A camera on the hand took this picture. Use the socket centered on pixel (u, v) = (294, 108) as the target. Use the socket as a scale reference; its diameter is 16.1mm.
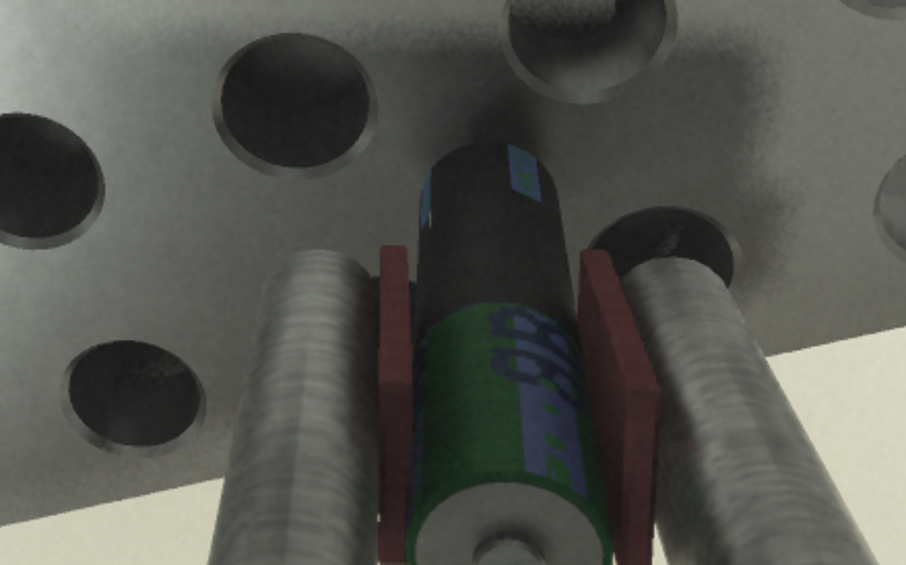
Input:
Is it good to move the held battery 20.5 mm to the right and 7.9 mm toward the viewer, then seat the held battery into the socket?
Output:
Not yet. That move goes the wrong way. Swing the held battery's rear end 3 deg to the right and 4 deg away from the viewer, pivoting on its leading end. Shift the held battery 20.5 mm to the left and 7.9 mm toward the viewer. Then push it straight in.
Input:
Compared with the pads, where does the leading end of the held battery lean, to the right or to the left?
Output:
right
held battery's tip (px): (488, 201)
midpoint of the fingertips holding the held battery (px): (491, 322)
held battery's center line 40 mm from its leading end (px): (503, 460)
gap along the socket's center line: 5.6 mm
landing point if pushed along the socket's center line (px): (485, 173)
